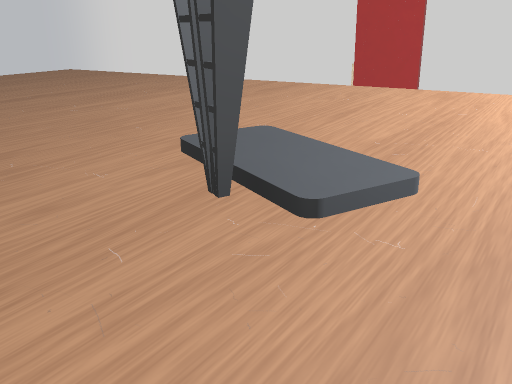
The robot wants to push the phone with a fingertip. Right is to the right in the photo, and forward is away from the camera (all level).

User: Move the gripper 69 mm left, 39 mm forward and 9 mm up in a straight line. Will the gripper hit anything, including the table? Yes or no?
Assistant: No
